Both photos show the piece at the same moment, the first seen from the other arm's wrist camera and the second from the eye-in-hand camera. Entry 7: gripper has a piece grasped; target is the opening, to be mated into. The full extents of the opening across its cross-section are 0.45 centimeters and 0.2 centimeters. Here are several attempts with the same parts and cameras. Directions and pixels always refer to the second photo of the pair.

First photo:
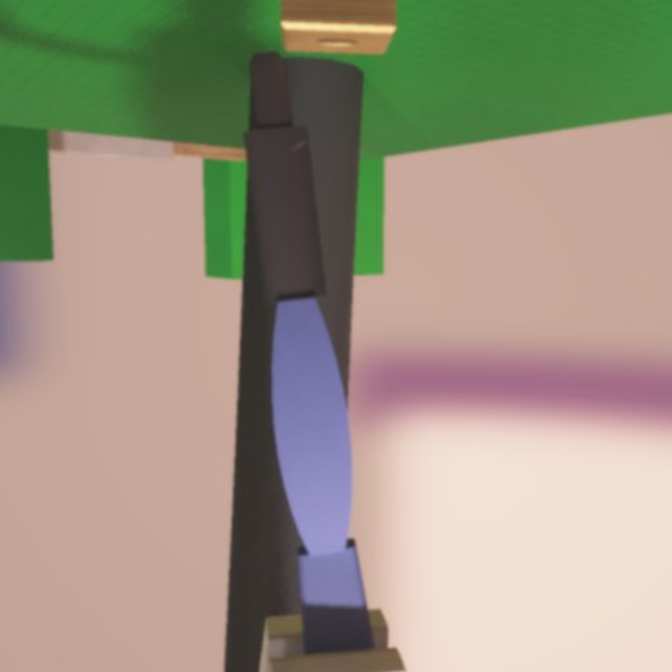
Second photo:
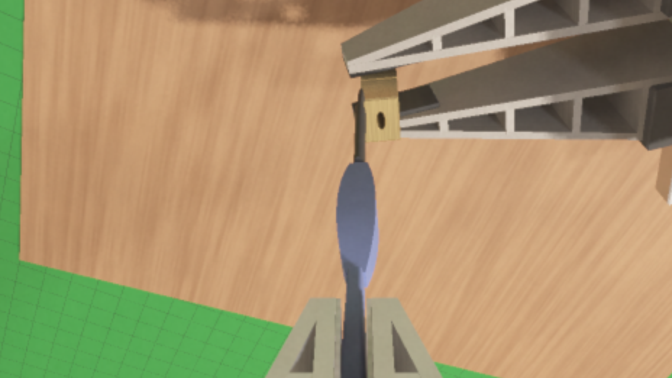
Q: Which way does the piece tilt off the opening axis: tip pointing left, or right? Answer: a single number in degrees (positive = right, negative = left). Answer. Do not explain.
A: +1
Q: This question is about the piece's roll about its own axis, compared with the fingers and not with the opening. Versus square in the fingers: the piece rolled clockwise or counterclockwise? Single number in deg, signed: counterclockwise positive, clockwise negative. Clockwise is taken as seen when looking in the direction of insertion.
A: +5
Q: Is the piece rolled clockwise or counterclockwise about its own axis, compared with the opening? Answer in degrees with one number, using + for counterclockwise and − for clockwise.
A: -1
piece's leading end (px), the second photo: [361, 93]
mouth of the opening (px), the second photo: [381, 120]
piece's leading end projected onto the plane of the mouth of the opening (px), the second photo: [361, 92]

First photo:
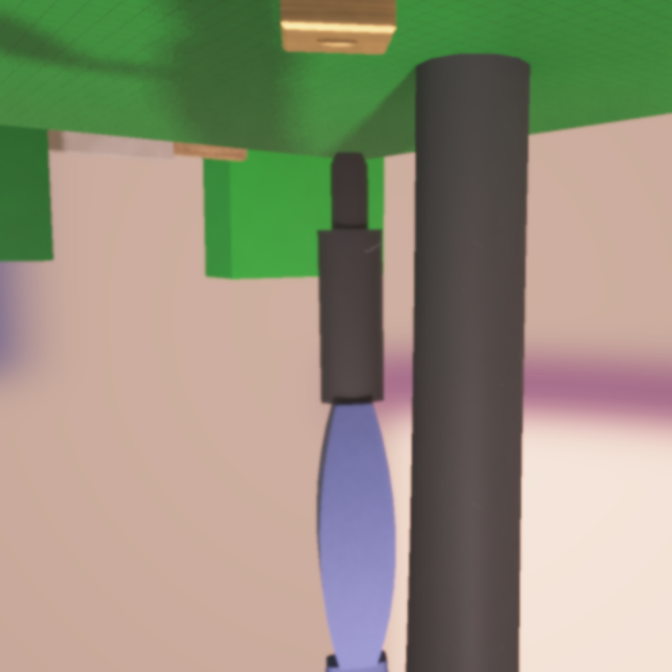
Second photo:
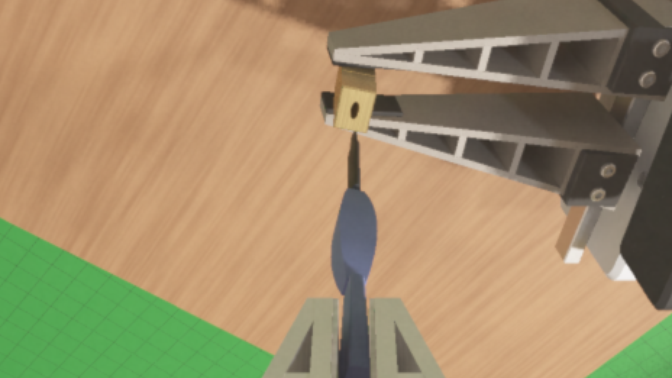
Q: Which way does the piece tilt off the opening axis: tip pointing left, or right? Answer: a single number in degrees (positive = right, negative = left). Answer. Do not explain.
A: 0
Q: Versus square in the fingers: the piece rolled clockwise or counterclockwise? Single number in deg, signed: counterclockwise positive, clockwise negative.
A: -13
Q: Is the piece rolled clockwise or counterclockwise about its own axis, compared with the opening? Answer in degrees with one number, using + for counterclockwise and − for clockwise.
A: -2
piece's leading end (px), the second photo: [353, 136]
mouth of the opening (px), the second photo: [354, 110]
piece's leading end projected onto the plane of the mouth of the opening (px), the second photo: [353, 114]

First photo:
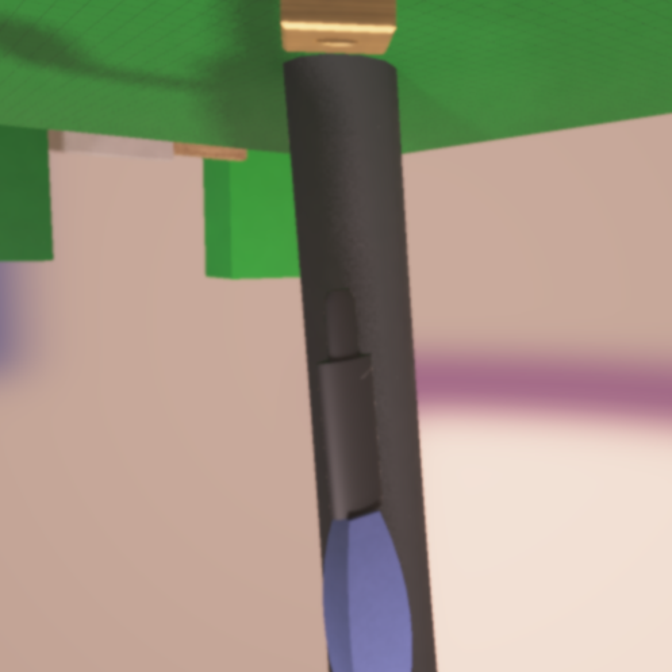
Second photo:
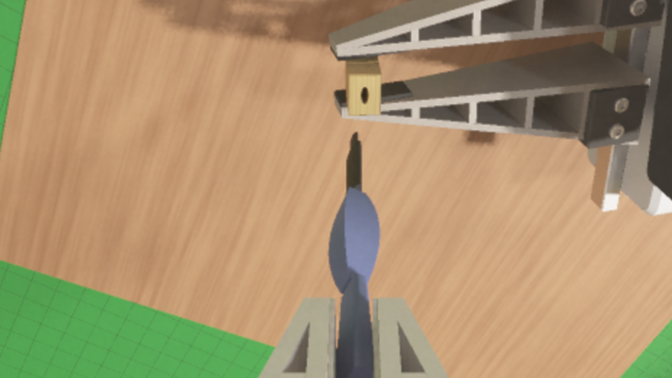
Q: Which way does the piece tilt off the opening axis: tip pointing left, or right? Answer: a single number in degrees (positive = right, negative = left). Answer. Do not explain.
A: +3
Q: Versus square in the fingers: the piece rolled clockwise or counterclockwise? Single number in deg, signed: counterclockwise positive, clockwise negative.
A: -23
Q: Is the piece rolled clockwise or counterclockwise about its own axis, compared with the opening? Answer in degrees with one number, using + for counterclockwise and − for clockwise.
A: -23
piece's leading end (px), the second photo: [353, 136]
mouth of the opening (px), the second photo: [364, 95]
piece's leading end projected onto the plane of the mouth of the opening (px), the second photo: [349, 96]

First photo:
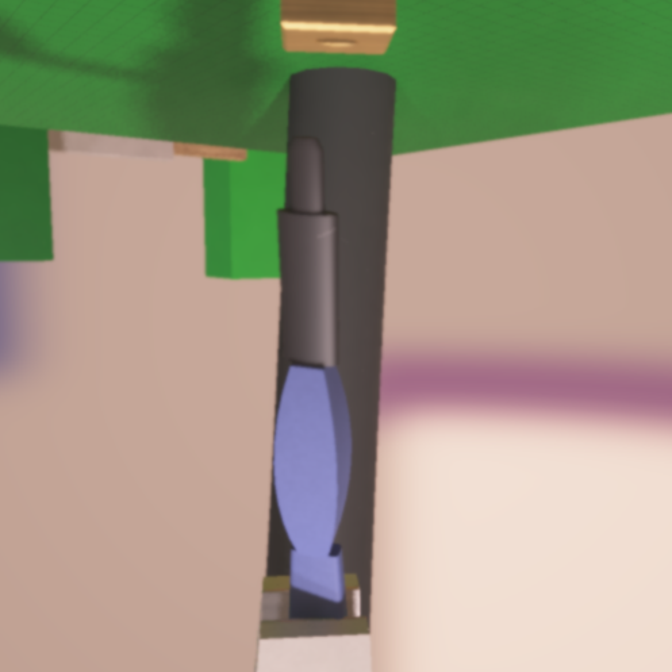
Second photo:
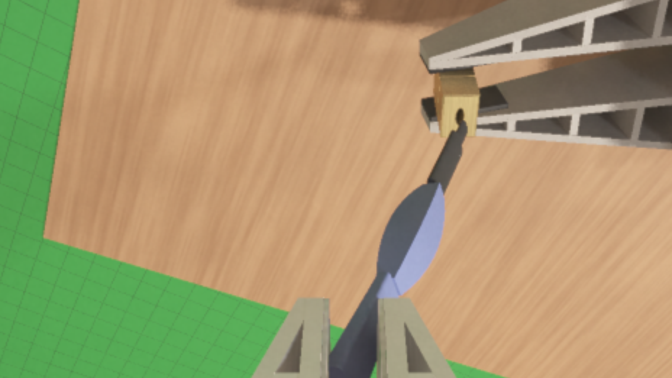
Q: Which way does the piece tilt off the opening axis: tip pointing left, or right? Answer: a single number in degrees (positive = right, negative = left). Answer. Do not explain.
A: +19
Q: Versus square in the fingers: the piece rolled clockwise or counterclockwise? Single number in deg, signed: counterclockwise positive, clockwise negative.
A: +20
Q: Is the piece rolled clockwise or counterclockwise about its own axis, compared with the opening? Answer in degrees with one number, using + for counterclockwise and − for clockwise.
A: +18
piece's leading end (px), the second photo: [465, 125]
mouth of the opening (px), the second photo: [459, 117]
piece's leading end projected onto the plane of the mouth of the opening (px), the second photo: [460, 104]

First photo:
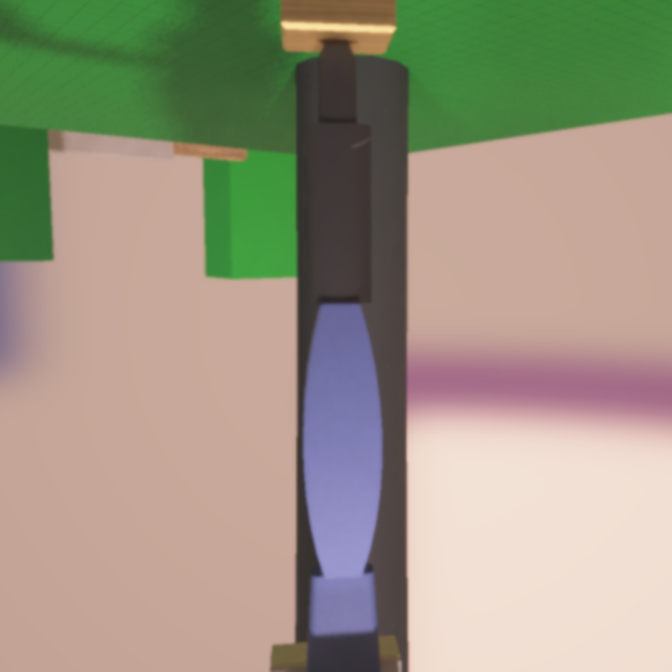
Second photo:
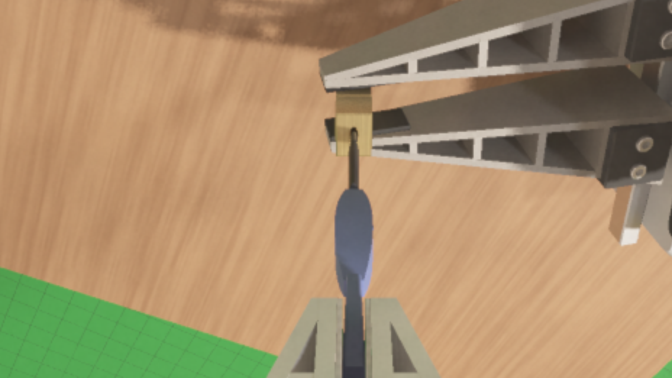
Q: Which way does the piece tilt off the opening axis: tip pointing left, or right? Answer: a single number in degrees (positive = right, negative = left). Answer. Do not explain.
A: 0
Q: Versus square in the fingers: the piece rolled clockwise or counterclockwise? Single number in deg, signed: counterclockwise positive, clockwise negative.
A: 0
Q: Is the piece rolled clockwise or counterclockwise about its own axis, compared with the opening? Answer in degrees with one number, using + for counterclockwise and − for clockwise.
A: 0
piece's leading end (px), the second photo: [353, 136]
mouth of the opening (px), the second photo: [353, 135]
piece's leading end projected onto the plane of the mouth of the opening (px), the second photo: [353, 135]

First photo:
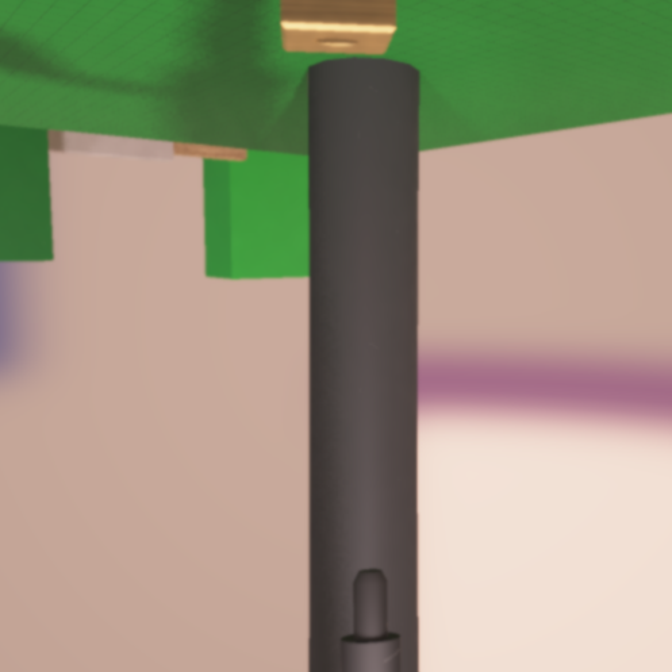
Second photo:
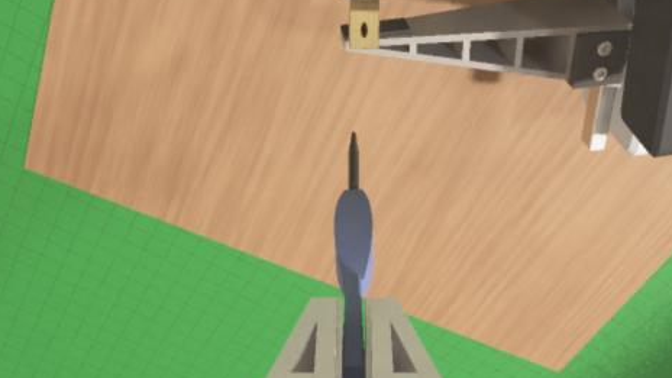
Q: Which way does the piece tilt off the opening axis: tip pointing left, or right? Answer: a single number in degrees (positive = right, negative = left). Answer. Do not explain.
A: -1
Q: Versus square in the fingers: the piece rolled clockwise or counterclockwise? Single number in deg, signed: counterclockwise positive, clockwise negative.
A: +1
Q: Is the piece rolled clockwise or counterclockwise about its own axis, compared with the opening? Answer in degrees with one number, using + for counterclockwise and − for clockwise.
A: +2
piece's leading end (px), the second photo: [353, 136]
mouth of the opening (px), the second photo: [364, 30]
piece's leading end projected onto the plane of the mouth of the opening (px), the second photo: [358, 41]
